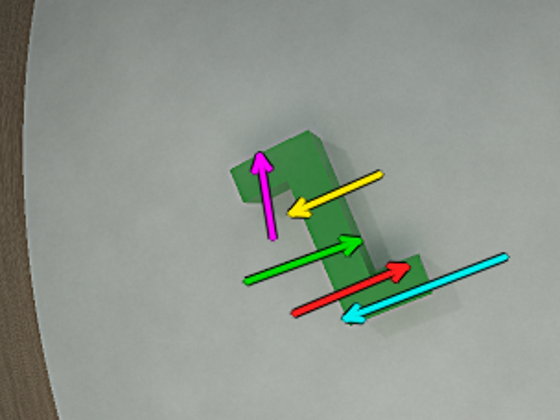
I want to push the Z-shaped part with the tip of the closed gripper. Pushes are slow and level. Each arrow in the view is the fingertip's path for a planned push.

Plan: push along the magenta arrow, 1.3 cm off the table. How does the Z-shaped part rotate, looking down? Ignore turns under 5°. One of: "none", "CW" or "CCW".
CW
